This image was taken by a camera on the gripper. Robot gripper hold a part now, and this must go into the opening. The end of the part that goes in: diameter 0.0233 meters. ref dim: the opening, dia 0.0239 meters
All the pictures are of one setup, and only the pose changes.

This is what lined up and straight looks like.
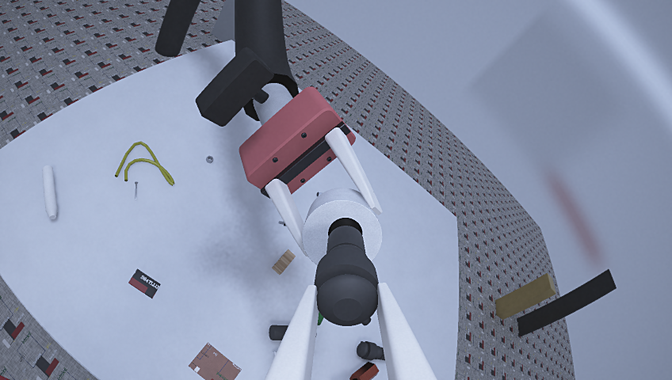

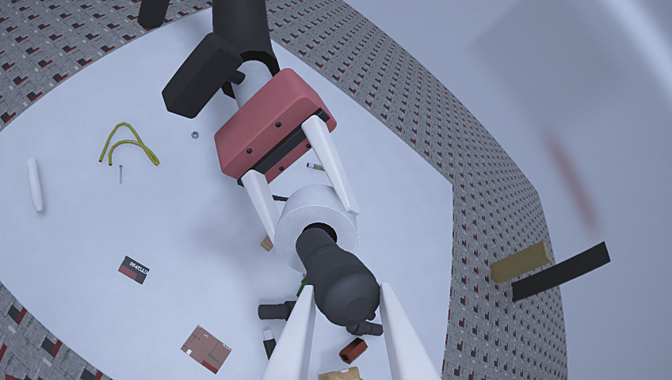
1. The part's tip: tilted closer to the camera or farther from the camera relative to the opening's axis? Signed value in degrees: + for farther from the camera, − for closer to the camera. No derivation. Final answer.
11.5
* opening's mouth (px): [319, 238]
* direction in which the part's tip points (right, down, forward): [-0.34, -0.23, 0.91]
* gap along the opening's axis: 0.62 cm

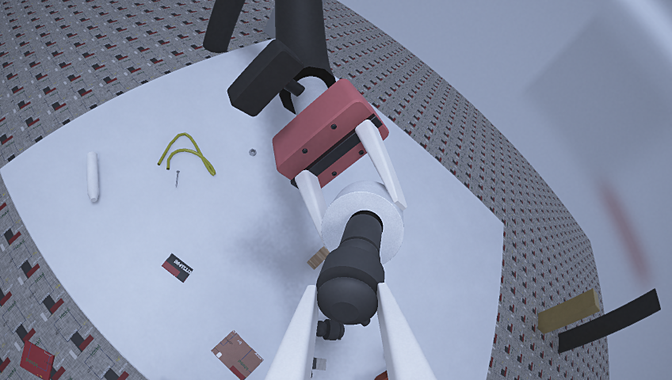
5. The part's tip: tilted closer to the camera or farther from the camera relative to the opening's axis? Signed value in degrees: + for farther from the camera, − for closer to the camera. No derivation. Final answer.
-8.2
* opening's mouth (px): [365, 227]
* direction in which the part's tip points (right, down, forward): [0.19, -0.38, 0.90]
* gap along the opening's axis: 0.92 cm

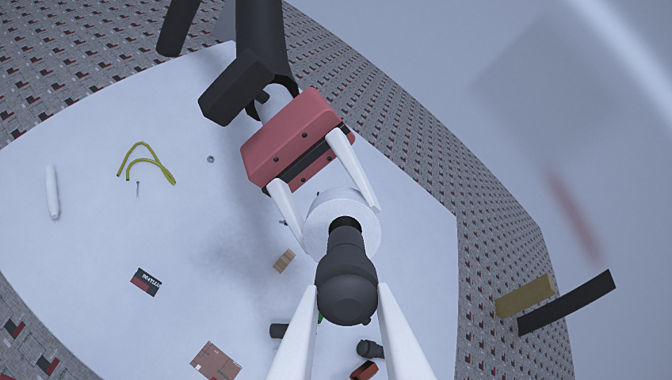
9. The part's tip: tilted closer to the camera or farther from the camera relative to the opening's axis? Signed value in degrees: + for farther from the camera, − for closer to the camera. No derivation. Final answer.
0.0
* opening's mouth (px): [345, 231]
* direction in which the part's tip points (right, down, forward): [0.02, -0.25, 0.97]
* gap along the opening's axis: 1.76 cm

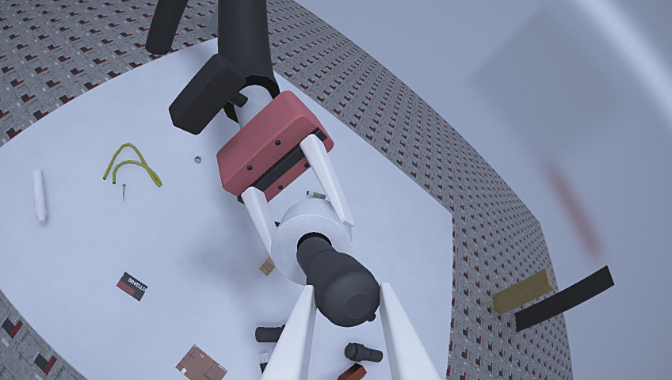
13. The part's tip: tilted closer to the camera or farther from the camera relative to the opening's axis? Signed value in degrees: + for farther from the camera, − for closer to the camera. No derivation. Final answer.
12.1
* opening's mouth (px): [314, 248]
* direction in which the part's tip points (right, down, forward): [-0.33, -0.12, 0.93]
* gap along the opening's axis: 0.82 cm

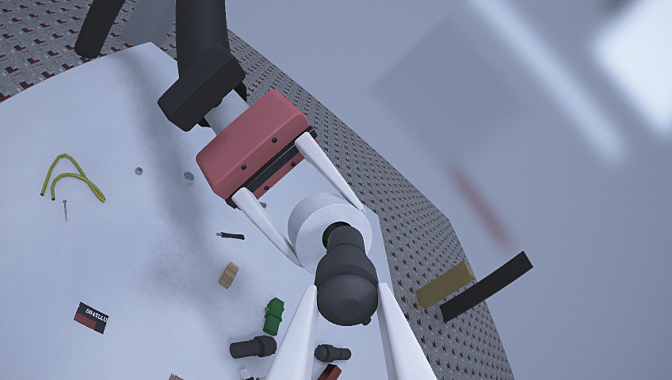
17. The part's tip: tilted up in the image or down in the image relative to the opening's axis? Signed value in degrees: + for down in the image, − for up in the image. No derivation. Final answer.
-0.7
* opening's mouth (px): [338, 237]
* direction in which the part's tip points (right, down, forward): [0.02, -0.25, 0.97]
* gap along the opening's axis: 1.39 cm

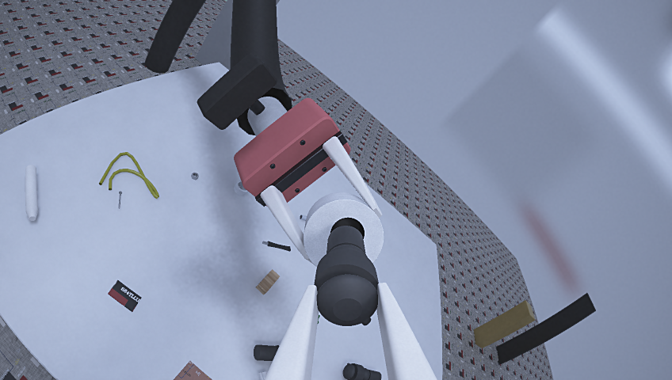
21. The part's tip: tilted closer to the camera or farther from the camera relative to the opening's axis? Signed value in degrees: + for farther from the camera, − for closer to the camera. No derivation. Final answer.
-4.8
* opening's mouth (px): [347, 234]
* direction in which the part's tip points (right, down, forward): [0.02, -0.25, 0.97]
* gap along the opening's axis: 1.25 cm

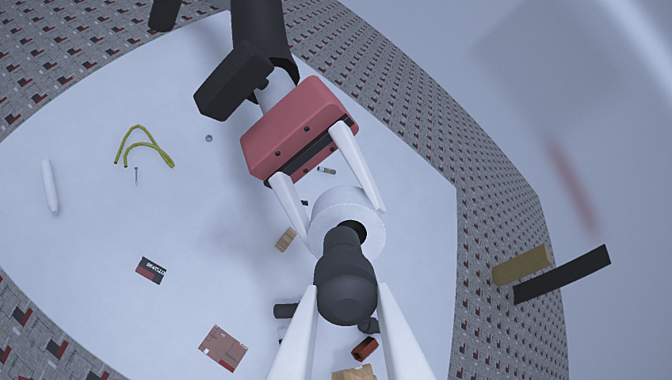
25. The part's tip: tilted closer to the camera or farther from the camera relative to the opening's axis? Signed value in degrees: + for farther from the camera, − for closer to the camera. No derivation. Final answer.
7.5
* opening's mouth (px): [350, 234]
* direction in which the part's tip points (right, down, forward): [-0.02, -0.25, 0.97]
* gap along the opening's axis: 1.68 cm
